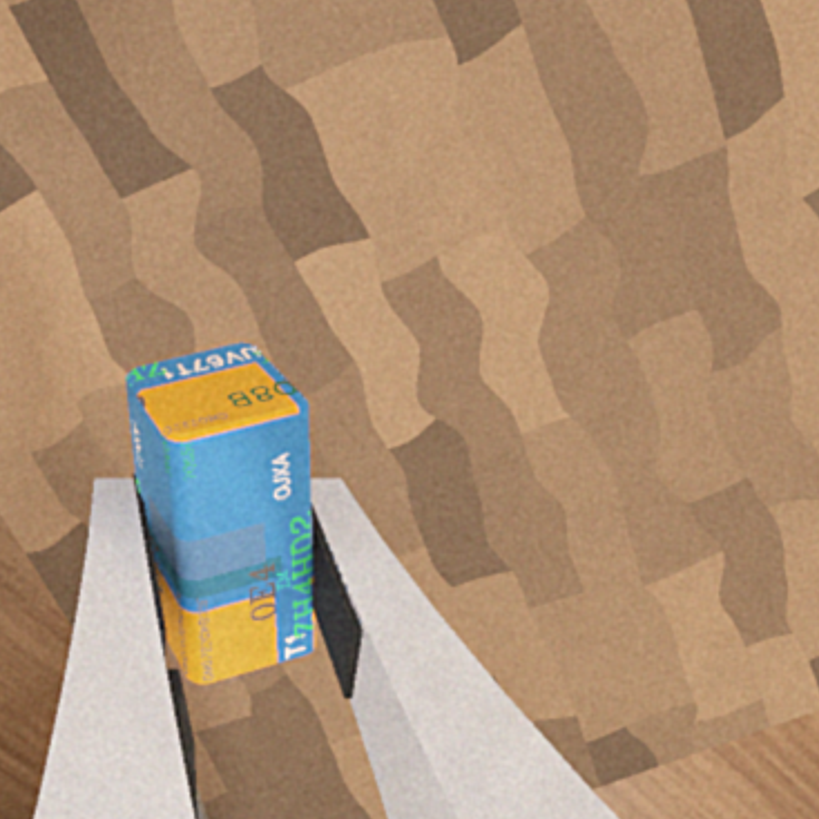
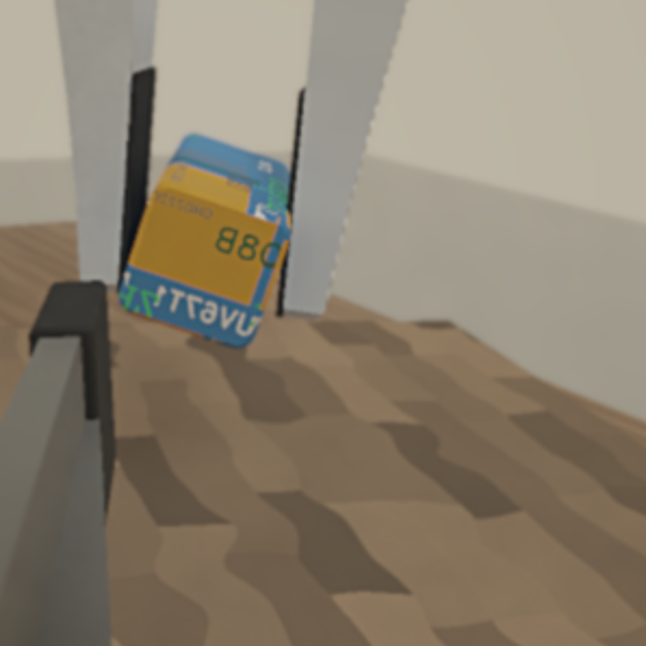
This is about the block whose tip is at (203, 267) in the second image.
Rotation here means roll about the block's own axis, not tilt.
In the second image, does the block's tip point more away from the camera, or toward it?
Toward

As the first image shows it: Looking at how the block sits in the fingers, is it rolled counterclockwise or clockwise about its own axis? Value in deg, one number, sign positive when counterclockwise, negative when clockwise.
14
